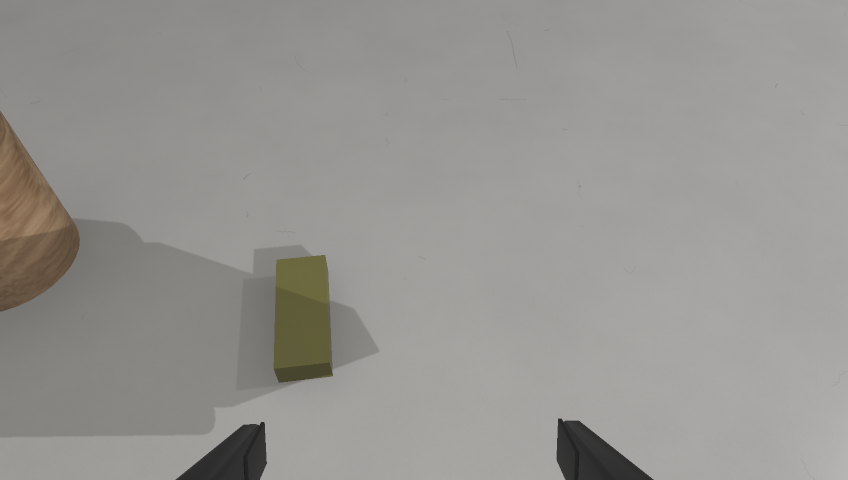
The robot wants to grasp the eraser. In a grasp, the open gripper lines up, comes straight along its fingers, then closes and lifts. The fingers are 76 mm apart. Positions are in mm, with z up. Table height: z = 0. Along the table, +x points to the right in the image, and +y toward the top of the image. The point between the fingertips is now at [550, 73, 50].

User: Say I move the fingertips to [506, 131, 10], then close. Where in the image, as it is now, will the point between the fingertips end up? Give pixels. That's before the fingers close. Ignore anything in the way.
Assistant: [299, 328]

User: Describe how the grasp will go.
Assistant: It's held firmly, and lifts cleanly.

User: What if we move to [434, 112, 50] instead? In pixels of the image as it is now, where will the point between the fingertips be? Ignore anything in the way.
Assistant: [31, 314]

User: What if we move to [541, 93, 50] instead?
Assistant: [382, 370]

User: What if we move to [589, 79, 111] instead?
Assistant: [620, 291]

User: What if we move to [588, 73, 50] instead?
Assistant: [559, 441]

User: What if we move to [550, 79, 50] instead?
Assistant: [412, 418]
